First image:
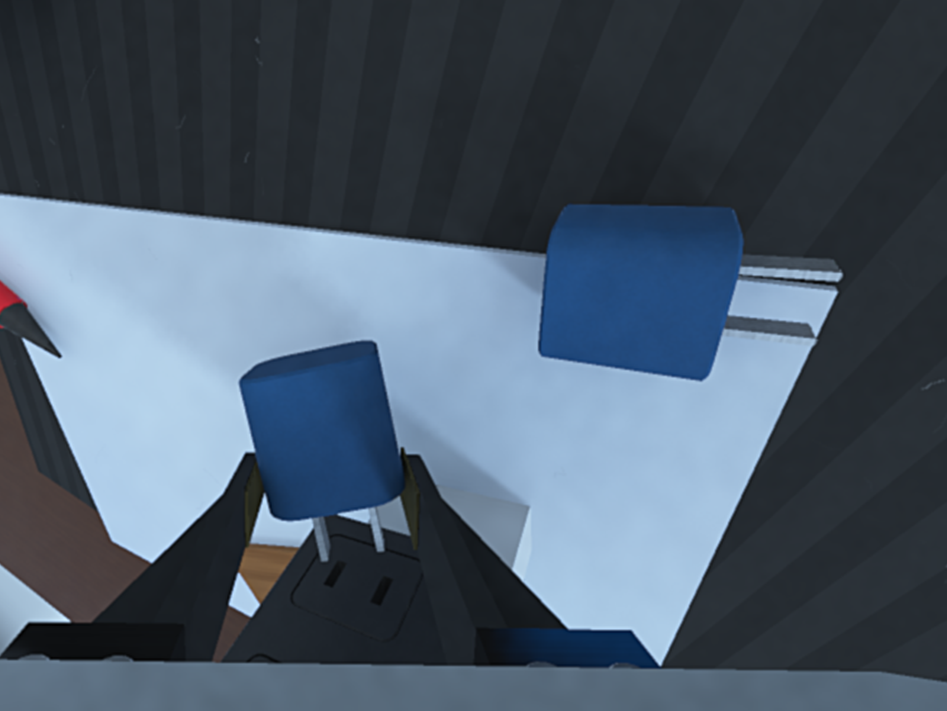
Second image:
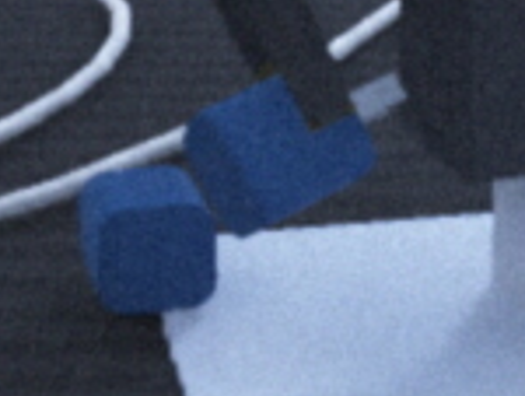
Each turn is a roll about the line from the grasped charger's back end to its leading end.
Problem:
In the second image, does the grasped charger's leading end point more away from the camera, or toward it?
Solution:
Away
